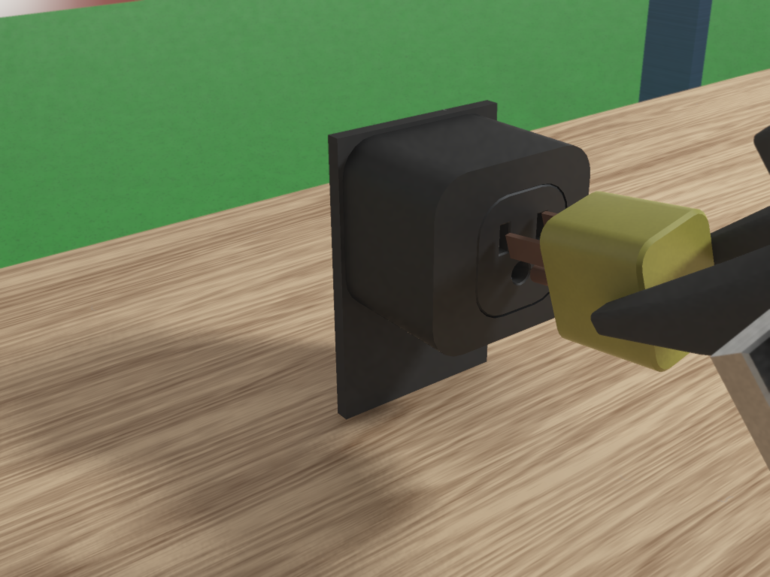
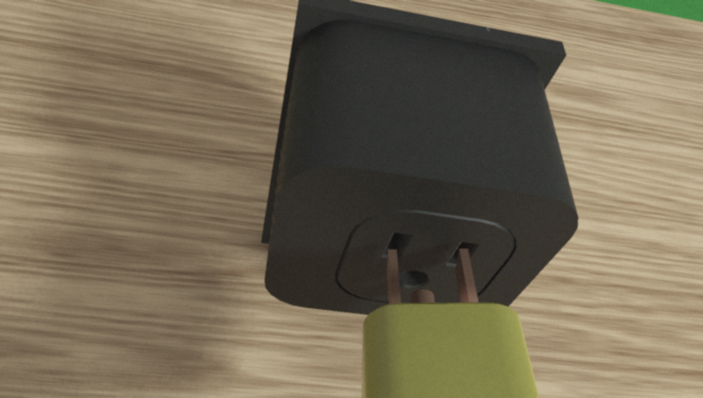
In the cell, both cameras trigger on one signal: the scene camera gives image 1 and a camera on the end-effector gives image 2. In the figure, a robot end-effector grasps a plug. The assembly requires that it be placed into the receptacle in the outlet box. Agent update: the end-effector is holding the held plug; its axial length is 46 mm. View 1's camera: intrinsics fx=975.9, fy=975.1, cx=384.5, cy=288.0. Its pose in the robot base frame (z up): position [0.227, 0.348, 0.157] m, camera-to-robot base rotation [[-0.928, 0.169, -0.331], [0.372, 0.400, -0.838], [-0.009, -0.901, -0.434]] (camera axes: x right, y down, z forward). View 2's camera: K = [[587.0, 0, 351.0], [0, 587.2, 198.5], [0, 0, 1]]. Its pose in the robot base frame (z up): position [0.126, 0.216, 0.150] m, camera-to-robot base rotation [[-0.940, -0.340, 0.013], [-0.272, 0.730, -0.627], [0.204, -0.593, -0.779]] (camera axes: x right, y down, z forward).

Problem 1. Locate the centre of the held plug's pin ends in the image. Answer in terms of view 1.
(530, 252)
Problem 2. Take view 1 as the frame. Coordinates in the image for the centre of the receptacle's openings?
(522, 251)
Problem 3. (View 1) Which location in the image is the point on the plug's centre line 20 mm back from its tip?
(591, 268)
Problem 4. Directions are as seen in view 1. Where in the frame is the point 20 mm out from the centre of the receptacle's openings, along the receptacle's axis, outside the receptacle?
(581, 278)
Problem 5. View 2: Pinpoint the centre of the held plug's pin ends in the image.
(423, 276)
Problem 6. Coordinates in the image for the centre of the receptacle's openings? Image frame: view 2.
(421, 264)
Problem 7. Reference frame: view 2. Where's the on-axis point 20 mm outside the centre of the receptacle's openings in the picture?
(427, 365)
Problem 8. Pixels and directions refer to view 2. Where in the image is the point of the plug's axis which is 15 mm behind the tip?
(432, 346)
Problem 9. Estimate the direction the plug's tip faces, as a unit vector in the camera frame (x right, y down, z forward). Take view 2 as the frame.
[-0.01, -0.71, 0.71]
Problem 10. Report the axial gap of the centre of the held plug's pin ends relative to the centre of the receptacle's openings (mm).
2.9
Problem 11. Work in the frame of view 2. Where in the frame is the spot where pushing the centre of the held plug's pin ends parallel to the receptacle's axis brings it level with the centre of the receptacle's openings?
(423, 262)
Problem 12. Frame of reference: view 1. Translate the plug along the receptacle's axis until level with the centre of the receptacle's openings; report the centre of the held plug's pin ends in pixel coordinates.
(522, 248)
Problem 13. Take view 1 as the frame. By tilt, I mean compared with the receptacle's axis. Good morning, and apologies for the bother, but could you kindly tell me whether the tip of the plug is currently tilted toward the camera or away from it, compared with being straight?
Away
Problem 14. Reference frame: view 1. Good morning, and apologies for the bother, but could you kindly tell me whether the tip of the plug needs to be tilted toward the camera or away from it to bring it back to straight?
Toward
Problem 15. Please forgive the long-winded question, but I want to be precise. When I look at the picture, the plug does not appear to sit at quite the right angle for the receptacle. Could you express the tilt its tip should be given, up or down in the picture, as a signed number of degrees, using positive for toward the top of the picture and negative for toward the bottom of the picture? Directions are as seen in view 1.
+7°
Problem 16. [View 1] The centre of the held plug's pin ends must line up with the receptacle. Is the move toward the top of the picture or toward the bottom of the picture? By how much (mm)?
0.7 mm down
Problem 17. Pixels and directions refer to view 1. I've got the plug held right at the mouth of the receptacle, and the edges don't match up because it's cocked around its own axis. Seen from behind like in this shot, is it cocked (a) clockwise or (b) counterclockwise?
b
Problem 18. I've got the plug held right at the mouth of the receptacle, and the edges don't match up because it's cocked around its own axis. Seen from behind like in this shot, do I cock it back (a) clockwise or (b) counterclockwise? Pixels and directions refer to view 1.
a
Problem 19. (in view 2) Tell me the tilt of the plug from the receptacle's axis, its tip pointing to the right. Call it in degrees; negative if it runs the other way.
-3
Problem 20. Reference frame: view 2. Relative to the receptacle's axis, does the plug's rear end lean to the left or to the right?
right
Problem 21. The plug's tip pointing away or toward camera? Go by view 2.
away
